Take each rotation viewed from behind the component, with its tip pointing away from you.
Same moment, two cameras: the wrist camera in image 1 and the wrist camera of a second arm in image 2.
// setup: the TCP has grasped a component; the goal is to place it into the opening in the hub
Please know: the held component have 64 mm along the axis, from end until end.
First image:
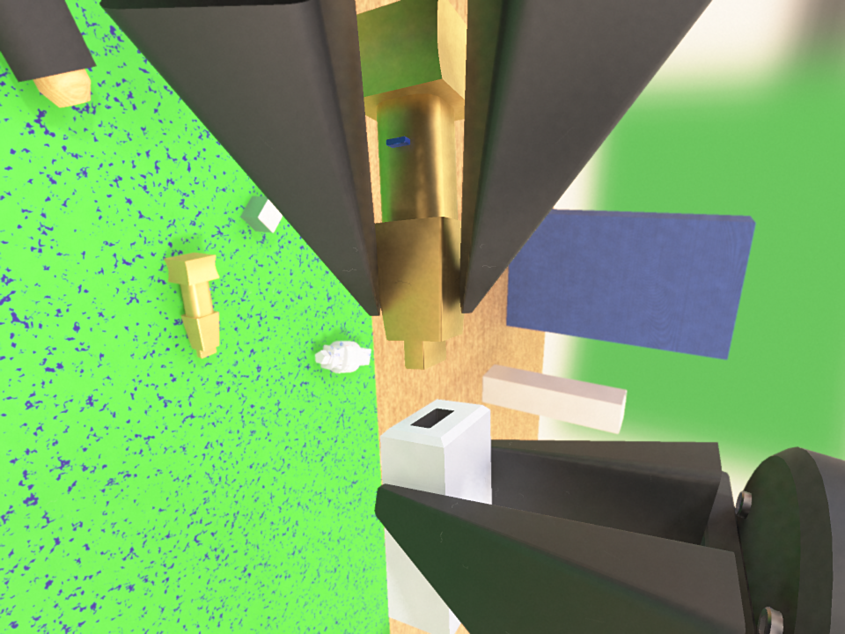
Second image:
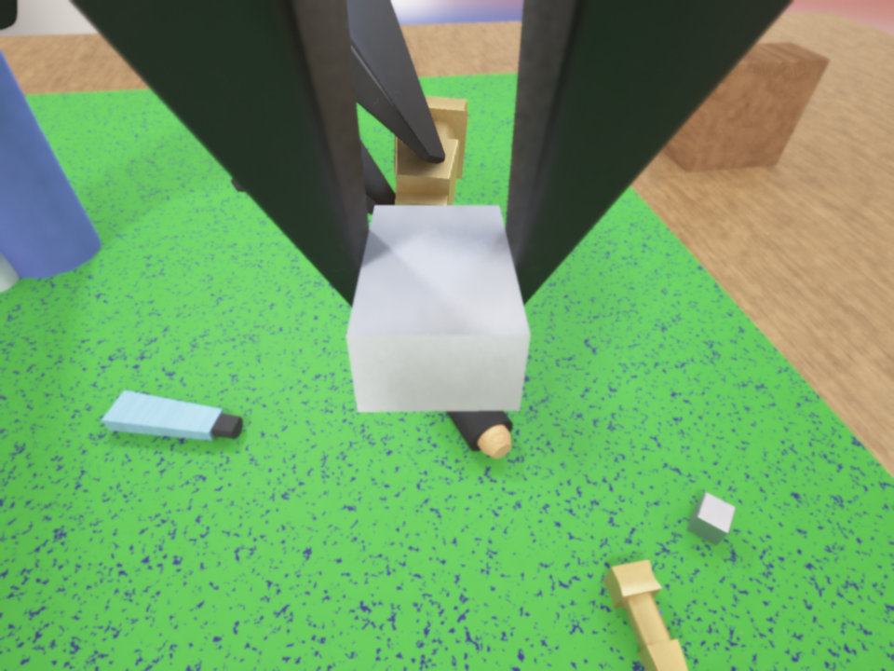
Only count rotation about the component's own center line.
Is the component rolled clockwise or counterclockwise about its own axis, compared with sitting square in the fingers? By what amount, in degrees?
25 degrees clockwise

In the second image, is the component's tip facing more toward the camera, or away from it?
toward
